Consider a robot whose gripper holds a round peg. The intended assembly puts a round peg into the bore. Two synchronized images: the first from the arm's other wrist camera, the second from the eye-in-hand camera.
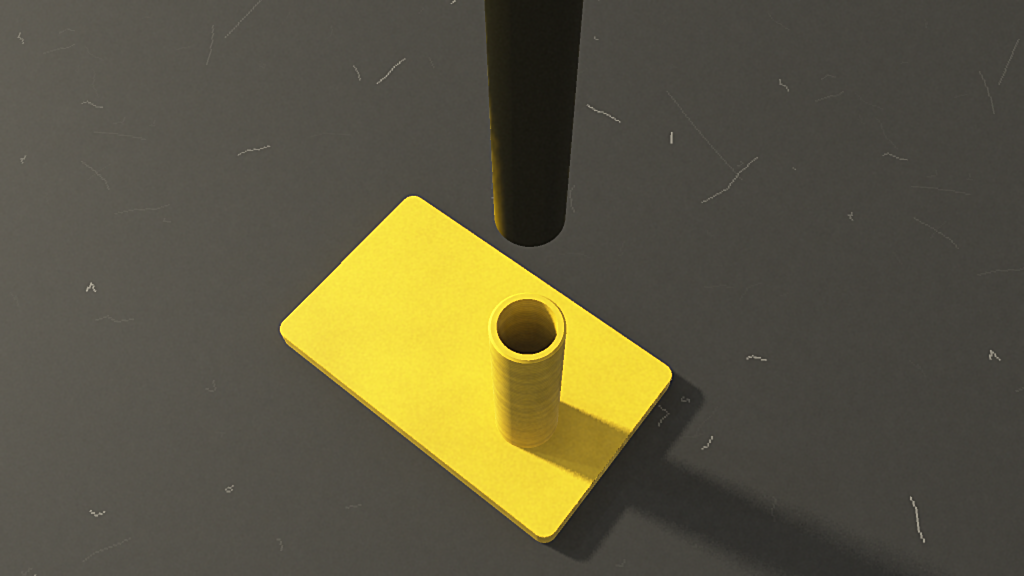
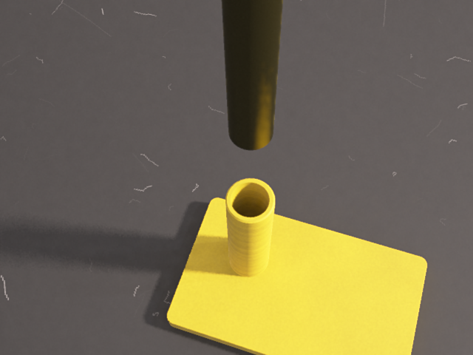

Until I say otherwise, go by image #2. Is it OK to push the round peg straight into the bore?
Yes. It's lined up and straight, so slide it straight in.
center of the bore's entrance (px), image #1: (527,326)
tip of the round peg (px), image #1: (529,216)
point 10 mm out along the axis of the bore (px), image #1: (527,297)
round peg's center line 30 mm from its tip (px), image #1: (532,56)
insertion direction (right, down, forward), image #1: [0.01, 0.47, 0.88]
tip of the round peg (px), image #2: (250,131)
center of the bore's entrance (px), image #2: (250,199)
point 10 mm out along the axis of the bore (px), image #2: (250,181)
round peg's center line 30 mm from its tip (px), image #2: (251,28)
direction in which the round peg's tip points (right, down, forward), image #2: [0.02, 0.47, 0.88]
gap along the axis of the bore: 32.6 mm
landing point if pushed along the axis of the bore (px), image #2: (249,200)
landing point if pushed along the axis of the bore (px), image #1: (528,325)
